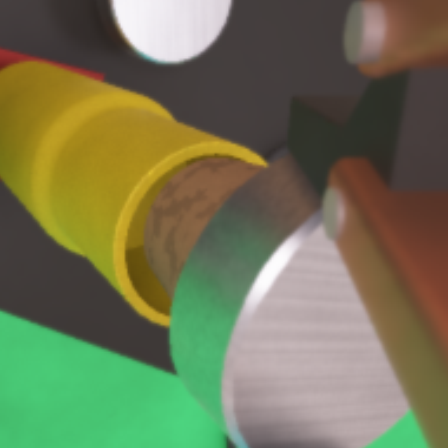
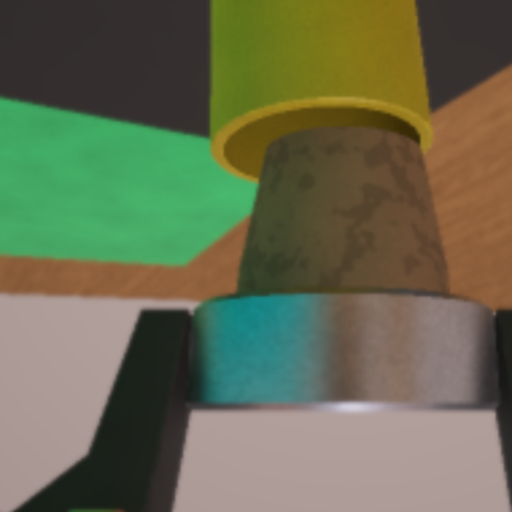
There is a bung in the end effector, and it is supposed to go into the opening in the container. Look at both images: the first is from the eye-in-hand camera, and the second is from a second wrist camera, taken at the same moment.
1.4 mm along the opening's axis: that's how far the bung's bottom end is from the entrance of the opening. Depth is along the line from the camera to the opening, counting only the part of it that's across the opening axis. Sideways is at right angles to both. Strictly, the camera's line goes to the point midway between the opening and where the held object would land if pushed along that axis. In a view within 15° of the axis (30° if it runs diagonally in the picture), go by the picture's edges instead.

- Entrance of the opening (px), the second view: x=322, y=150
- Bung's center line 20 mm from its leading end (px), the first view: x=272, y=270

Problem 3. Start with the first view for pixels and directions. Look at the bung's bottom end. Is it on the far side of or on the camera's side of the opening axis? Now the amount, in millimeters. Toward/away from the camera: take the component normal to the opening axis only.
2.9 mm to the camera's side

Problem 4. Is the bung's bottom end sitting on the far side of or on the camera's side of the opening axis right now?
Camera's side
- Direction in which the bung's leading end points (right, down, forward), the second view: [0.00, -0.93, 0.37]
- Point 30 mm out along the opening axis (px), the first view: x=302, y=305
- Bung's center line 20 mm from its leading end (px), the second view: x=343, y=271
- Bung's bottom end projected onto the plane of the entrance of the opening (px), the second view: x=343, y=147
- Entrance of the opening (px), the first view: x=205, y=239
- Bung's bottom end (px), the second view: x=344, y=154
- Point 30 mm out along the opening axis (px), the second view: x=333, y=327
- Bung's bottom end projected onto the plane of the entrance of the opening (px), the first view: x=202, y=223

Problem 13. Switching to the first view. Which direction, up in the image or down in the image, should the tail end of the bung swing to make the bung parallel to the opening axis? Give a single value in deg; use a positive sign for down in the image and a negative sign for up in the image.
-1
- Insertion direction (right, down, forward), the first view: [-0.41, -0.32, 0.86]

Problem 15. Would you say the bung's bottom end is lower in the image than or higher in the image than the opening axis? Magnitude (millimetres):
2.3 mm higher

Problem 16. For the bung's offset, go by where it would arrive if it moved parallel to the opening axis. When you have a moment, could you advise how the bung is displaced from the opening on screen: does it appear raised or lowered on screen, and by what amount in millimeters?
Raised, 2.3 mm

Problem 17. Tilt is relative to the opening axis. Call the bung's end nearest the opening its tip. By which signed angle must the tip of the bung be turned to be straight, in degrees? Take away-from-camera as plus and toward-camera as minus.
+5°
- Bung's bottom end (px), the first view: x=205, y=225
